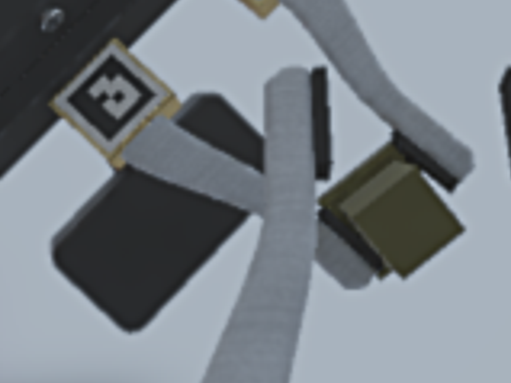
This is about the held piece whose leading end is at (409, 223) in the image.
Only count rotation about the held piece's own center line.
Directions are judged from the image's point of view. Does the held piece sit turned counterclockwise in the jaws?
No

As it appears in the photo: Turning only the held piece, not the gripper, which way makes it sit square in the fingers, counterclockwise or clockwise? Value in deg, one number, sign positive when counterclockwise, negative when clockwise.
7
